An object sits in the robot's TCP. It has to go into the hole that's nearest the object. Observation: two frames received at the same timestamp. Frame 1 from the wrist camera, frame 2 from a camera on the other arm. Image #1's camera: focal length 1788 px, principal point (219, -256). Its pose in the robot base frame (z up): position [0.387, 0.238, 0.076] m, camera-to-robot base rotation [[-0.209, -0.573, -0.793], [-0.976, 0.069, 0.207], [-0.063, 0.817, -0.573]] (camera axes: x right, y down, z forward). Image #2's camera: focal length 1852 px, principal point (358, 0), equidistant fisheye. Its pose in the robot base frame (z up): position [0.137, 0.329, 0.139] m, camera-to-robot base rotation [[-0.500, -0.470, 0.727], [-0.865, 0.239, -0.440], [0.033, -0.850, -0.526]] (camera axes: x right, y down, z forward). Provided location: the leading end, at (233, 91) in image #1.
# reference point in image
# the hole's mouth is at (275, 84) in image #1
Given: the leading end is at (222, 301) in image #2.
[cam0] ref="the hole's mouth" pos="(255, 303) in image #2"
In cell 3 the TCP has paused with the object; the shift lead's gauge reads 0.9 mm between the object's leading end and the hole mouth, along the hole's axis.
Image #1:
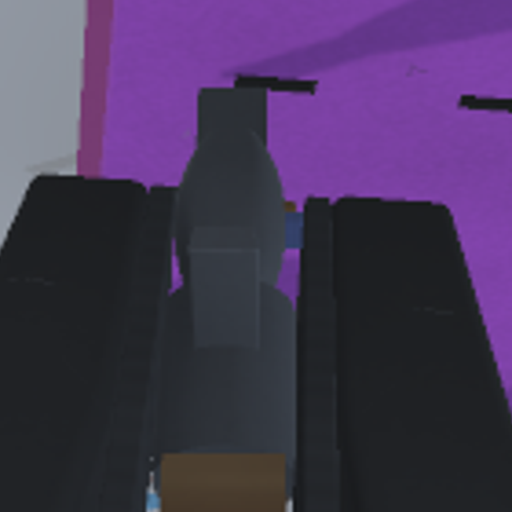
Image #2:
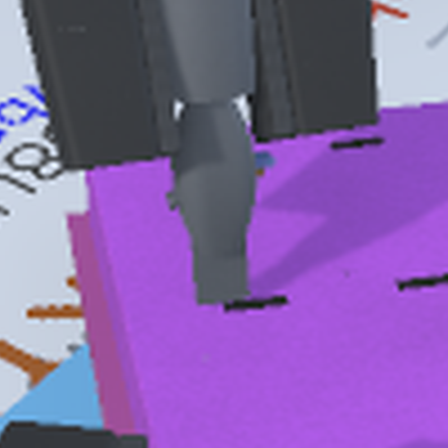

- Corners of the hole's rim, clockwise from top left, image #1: (237, 74), (315, 82), (313, 93), (235, 86)
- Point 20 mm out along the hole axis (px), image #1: (267, 326)
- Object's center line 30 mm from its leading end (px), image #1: (226, 427)
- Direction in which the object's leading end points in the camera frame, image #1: [0.02, -0.56, 0.83]
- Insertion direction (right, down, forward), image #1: [0.05, -0.72, 0.69]
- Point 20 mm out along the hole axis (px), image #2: (249, 124)
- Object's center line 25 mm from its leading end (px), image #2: (206, 53)
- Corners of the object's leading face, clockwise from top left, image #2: (195, 303), (247, 295), (250, 298), (197, 306)
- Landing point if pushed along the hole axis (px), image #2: (223, 308)
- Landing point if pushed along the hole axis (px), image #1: (233, 81)
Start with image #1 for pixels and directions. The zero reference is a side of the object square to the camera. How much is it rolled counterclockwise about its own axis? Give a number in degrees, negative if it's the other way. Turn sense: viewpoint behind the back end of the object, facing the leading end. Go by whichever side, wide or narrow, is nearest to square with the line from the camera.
1.8
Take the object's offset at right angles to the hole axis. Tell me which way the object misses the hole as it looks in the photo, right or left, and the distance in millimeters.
Left, 3 millimeters
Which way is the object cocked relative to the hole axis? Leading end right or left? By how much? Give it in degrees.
Left, 1.5 deg
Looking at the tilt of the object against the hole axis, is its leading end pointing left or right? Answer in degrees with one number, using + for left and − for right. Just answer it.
1.5
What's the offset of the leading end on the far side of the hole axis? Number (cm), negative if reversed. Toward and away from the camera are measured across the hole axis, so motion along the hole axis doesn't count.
0.0
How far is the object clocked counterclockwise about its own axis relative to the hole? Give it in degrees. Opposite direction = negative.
6.8
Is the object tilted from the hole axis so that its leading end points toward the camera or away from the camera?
Away
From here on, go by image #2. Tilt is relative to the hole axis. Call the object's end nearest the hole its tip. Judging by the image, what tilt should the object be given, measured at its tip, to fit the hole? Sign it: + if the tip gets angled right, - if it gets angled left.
-1.5°
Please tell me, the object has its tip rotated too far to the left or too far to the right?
Too far to the right.
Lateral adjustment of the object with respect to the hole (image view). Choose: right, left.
Right
